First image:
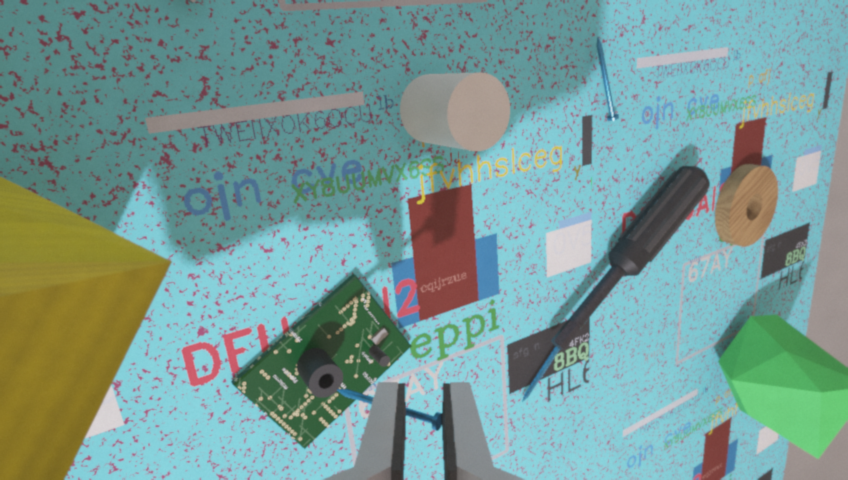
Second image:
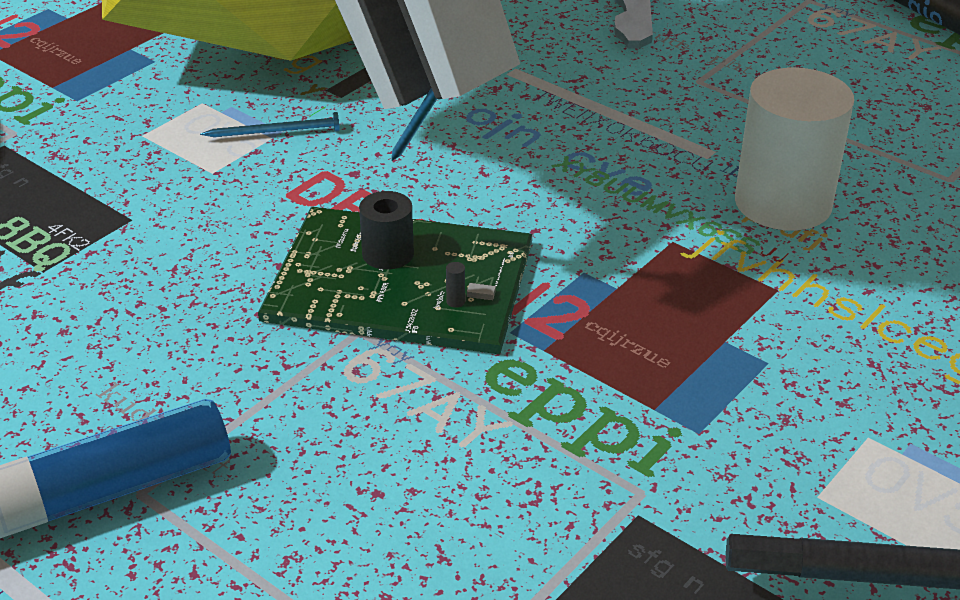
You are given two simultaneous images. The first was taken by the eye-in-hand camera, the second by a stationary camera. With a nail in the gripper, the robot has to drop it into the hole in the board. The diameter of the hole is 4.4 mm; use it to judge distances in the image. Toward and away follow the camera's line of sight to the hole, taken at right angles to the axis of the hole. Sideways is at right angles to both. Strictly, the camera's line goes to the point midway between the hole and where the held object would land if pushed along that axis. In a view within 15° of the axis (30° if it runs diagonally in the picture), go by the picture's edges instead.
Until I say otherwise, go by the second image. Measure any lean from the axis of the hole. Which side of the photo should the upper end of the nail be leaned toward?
The left.

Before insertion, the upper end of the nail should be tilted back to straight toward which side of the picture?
Left

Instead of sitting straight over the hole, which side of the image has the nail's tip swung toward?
Left

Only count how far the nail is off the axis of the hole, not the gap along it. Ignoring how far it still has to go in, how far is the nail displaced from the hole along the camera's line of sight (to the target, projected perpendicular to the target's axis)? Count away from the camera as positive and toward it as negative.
+2 mm

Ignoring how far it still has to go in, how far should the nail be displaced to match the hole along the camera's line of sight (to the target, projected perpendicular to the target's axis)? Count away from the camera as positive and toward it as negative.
-2 mm

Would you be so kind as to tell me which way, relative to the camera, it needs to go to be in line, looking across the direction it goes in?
Toward the camera

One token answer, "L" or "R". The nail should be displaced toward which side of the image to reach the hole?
L

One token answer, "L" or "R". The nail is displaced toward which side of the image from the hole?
R

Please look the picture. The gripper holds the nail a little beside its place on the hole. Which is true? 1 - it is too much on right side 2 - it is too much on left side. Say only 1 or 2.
1

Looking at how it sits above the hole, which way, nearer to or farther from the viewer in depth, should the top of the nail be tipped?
Away from the viewer

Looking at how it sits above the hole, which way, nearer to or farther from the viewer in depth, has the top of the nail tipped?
Toward the viewer
